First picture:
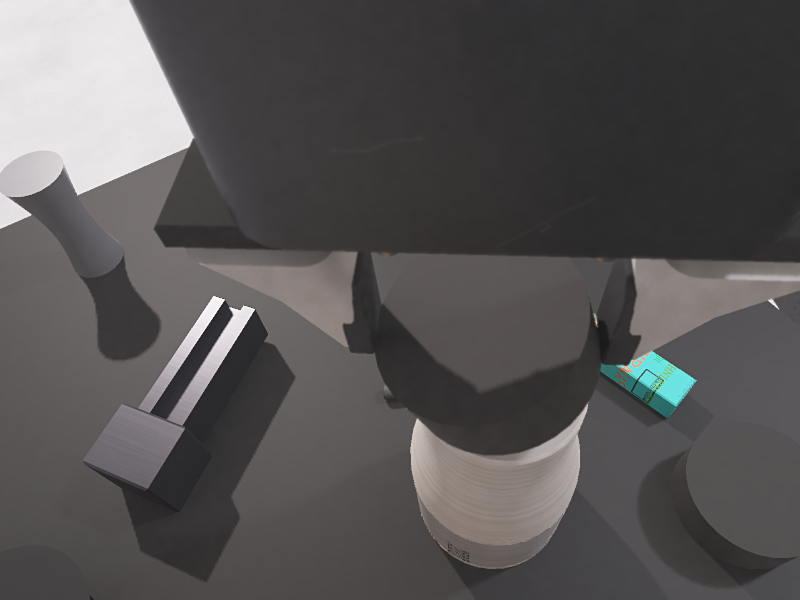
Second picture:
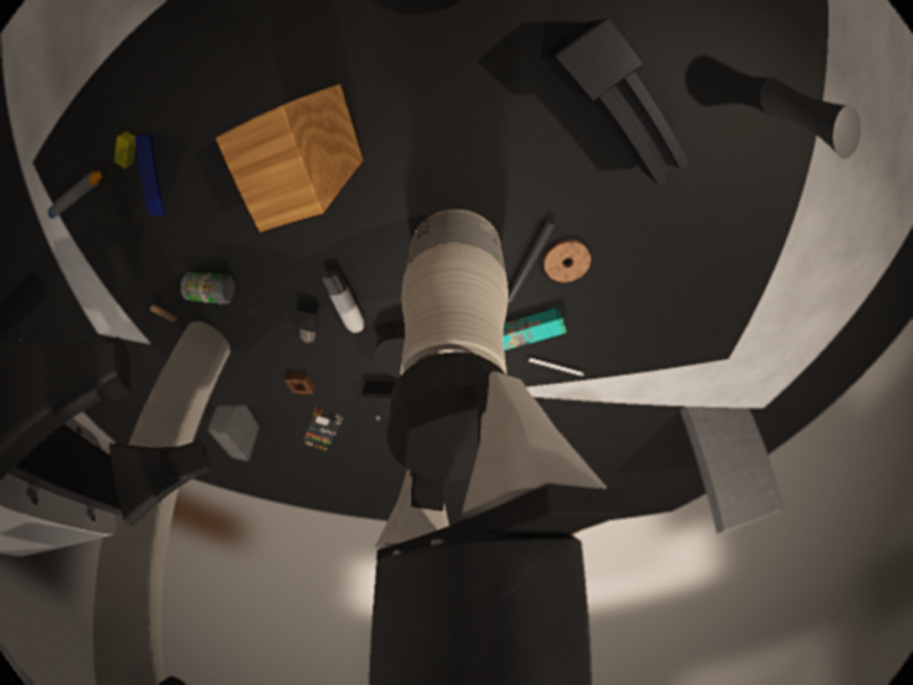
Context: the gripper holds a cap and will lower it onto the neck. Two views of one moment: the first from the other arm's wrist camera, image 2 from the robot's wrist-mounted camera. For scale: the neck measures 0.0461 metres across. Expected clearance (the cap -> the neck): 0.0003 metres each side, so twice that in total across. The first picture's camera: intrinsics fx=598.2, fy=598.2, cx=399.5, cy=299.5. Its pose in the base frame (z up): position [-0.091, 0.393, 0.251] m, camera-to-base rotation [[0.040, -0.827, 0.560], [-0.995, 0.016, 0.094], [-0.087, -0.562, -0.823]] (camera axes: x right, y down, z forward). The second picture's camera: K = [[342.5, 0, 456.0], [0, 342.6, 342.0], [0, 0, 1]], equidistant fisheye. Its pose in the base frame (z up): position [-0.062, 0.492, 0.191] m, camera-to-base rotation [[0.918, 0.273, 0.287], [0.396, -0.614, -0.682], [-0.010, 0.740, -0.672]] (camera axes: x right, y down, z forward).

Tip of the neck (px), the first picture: [501, 381]
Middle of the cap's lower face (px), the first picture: [498, 357]
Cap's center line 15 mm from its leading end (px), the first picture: [481, 330]
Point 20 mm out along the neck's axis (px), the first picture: [506, 344]
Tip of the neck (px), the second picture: [453, 377]
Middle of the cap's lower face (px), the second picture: [452, 403]
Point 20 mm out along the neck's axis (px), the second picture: [452, 418]
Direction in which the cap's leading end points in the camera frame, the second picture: [-0.07, -0.51, 0.86]
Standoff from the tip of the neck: 14.2 mm
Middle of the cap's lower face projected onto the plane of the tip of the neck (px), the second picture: [453, 375]
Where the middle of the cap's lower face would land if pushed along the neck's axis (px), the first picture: [495, 383]

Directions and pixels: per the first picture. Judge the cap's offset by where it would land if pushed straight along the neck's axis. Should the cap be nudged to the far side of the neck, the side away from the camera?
Yes

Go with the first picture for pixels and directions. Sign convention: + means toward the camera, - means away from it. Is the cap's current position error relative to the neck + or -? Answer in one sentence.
The error is +.

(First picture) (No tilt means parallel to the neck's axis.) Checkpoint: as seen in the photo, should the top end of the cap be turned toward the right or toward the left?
right

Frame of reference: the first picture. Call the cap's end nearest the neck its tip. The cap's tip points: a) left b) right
b

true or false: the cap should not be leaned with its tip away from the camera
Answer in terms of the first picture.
true

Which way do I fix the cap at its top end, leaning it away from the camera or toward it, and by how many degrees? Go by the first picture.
Away from the camera, 5°

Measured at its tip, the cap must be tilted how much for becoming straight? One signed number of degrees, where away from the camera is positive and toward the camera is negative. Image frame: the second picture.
-17°

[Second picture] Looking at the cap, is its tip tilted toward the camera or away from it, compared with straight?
away
